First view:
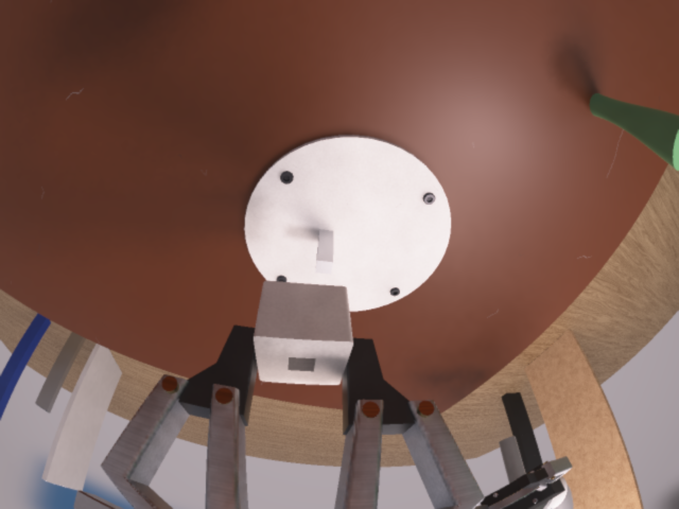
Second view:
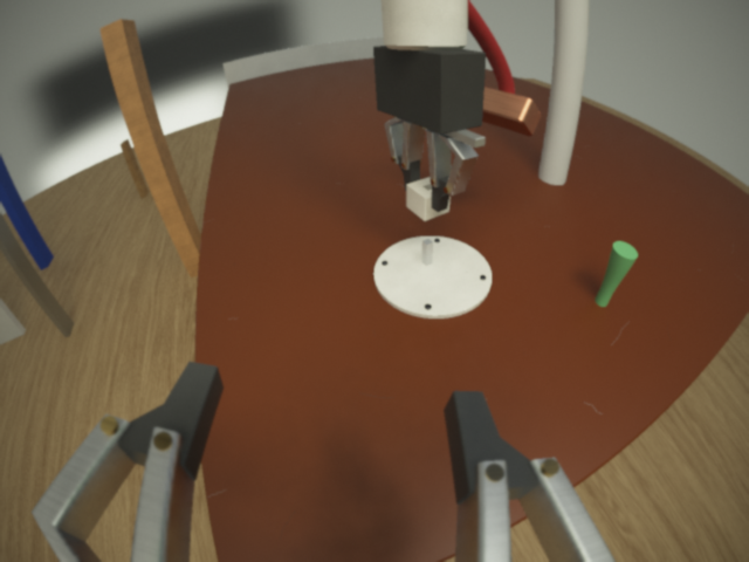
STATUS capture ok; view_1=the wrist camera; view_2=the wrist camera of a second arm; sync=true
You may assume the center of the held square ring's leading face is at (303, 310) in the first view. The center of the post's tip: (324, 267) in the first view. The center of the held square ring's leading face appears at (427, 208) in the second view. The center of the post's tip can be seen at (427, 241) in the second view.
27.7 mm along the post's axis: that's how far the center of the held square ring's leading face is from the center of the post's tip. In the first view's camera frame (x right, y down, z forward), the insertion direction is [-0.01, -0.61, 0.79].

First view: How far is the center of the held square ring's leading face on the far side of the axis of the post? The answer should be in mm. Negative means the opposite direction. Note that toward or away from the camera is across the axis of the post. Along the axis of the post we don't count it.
-4.2

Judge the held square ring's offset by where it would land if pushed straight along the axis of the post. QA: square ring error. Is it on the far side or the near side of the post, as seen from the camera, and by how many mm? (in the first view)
Near side, 4.2 mm

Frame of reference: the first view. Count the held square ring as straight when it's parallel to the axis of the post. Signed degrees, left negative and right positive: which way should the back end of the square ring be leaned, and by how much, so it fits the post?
-3°

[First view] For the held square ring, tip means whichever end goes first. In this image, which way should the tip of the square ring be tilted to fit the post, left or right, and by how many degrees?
Right, 3 degrees

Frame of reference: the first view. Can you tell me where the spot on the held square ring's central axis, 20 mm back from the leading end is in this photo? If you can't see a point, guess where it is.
(301, 362)

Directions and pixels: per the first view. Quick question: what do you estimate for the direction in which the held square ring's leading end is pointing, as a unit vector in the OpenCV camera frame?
[-0.06, -0.62, 0.79]

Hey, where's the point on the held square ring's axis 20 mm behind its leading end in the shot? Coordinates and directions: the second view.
(428, 187)

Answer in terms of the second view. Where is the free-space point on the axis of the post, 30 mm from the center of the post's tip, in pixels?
(428, 211)

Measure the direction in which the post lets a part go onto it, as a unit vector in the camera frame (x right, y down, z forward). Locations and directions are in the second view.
[0.06, 0.72, 0.69]

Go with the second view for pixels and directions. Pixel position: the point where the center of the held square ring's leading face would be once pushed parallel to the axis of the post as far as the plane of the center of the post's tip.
(426, 236)

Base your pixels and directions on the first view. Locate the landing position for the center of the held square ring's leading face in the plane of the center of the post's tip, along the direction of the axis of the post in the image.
(309, 258)

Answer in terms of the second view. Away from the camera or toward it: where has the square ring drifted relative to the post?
Away from it

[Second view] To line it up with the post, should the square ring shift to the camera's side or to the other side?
the camera's side

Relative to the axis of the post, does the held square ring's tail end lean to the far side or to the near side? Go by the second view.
near side

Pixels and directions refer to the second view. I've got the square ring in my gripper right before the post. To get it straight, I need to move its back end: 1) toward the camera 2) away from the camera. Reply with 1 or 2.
2
